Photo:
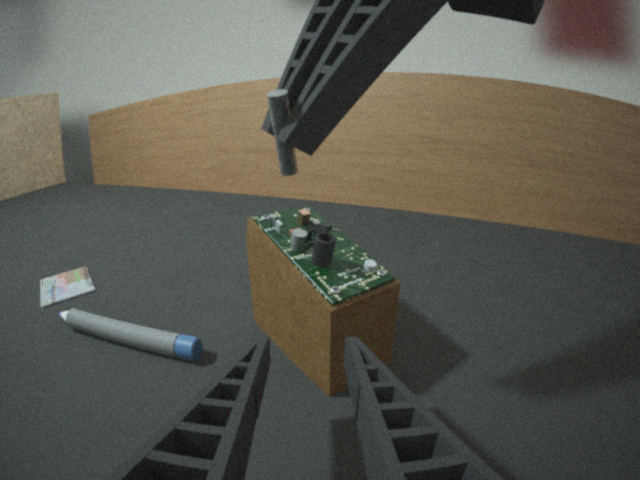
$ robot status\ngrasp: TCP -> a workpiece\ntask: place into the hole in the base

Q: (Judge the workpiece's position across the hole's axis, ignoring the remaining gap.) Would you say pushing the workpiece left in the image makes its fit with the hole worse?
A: Yes
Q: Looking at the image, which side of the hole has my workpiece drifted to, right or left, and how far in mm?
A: Left, 19.2 mm
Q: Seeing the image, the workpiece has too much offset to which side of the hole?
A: The left
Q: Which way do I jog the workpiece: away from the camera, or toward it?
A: away
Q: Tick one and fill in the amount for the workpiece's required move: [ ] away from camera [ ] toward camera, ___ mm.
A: Away from camera, 17.1 mm
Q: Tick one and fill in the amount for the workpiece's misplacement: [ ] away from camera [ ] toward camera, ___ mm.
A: Toward camera, 17.1 mm
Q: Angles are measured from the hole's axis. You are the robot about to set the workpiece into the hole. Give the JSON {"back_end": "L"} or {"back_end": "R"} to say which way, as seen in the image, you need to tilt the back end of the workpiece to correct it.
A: {"back_end": "R"}
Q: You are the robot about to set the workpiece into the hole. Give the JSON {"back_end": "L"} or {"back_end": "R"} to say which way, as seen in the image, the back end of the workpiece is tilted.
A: {"back_end": "L"}
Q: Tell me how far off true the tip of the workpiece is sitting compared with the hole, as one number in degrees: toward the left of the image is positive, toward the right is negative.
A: -12°
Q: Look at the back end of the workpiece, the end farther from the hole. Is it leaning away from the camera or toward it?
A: Toward it
